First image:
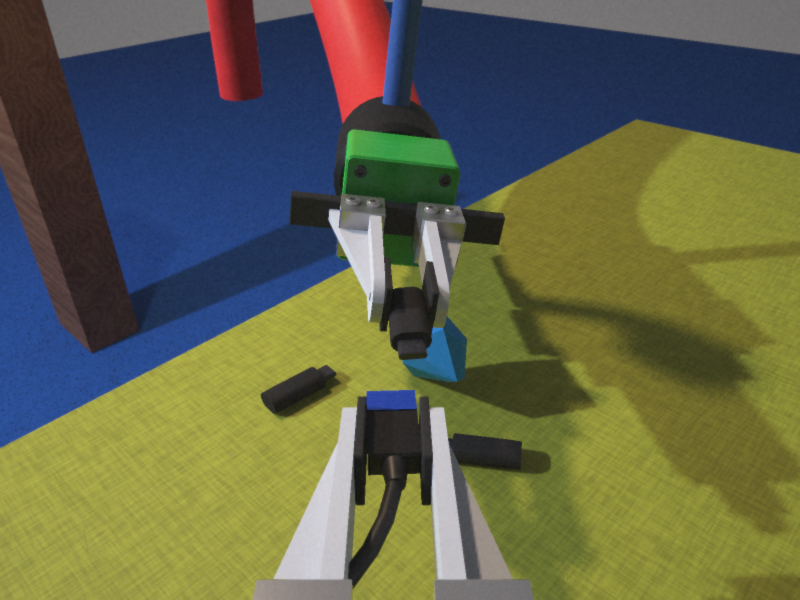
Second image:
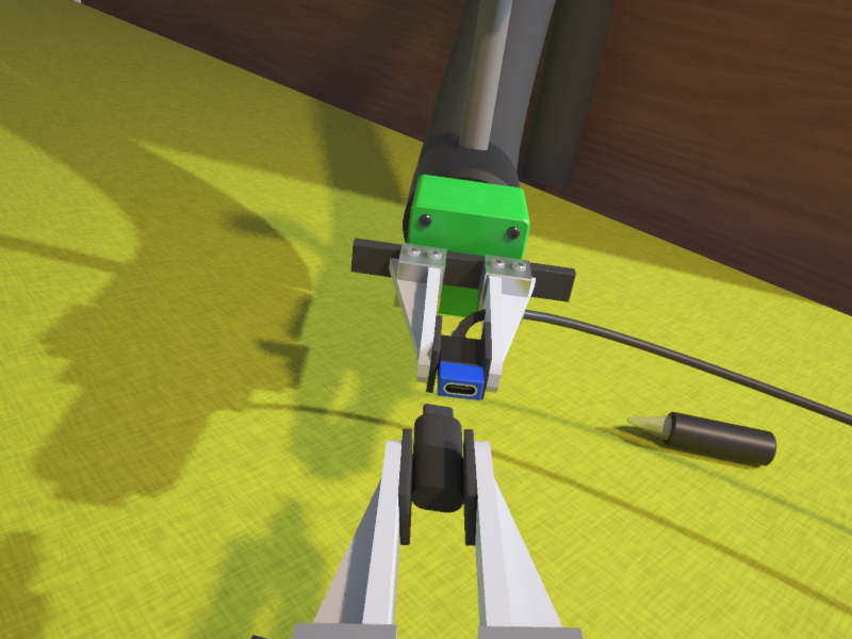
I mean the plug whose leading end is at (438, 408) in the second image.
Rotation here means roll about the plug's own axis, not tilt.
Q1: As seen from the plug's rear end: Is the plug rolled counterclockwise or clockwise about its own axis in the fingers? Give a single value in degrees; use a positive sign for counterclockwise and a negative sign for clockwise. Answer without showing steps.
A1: -11
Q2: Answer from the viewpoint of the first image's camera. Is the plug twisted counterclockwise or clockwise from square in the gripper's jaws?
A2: counterclockwise
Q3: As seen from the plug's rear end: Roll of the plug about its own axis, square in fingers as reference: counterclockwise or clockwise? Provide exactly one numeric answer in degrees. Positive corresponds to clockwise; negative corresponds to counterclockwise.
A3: 11
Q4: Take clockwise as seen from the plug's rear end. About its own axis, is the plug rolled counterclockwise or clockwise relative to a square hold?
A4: clockwise
